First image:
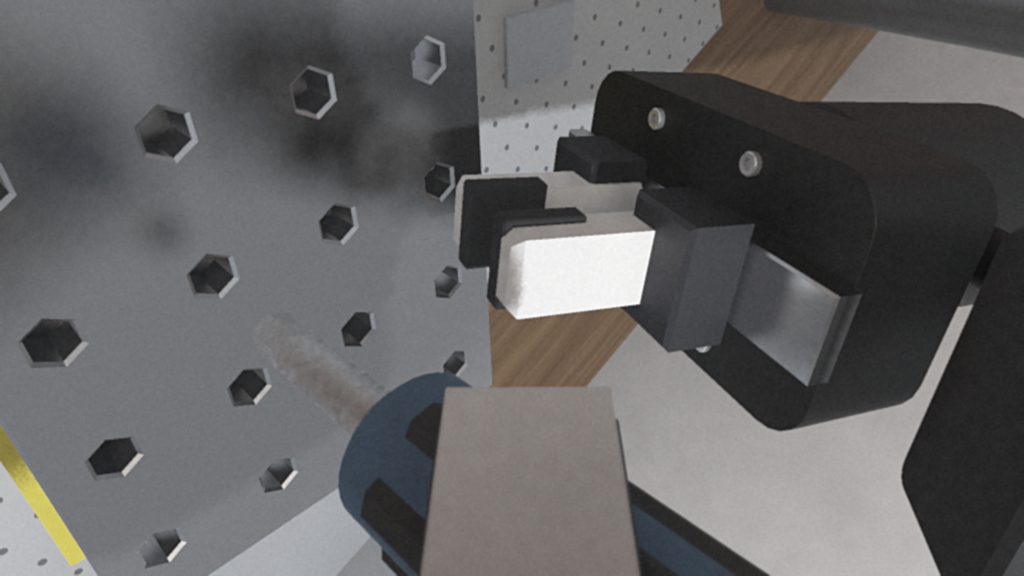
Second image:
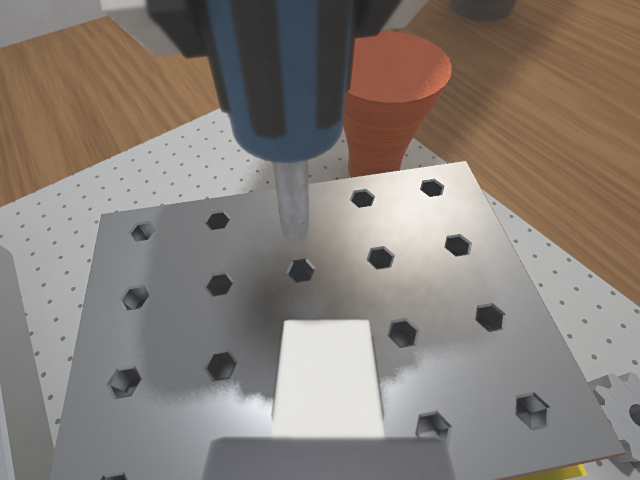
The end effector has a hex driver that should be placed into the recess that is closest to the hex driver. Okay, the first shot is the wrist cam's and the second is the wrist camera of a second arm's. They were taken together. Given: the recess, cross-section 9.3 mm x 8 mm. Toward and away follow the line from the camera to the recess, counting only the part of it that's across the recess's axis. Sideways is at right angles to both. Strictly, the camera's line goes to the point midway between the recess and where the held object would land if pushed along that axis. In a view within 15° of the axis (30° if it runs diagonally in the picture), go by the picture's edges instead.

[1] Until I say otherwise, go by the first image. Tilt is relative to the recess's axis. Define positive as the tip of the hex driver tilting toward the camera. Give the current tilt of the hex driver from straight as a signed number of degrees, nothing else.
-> -2
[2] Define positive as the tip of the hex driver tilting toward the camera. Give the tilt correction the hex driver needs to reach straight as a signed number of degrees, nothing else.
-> 2
